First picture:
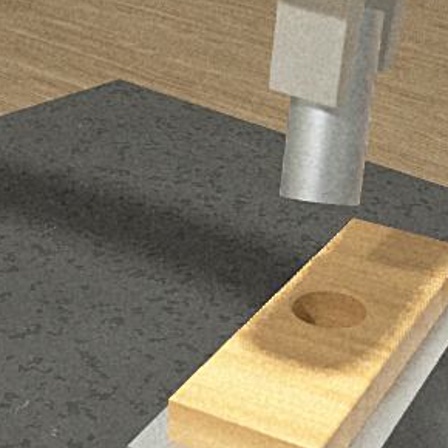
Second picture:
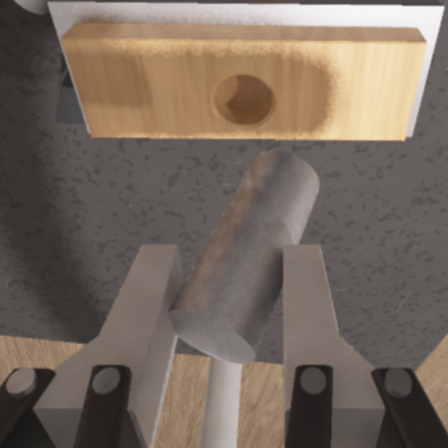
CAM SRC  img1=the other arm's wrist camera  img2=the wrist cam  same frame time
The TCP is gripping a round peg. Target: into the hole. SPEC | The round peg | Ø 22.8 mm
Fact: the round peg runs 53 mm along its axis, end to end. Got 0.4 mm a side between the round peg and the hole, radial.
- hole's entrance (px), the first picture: (329, 306)
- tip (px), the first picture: (319, 199)
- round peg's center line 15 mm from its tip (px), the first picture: (325, 146)
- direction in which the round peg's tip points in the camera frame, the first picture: [-0.11, 0.98, 0.16]
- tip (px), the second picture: (284, 177)
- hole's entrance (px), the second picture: (243, 102)
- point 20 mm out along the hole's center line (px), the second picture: (239, 132)
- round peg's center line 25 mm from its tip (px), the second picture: (254, 241)
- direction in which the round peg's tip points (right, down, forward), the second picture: [0.34, -0.64, 0.69]
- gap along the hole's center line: 43 mm
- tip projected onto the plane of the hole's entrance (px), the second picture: (283, 103)
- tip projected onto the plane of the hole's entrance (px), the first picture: (307, 329)
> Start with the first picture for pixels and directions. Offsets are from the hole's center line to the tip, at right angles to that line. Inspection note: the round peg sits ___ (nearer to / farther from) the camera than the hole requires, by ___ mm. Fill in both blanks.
Nearer to, 15 mm
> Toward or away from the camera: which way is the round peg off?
Toward the camera
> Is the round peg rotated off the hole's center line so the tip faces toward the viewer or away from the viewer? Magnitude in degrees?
20° toward
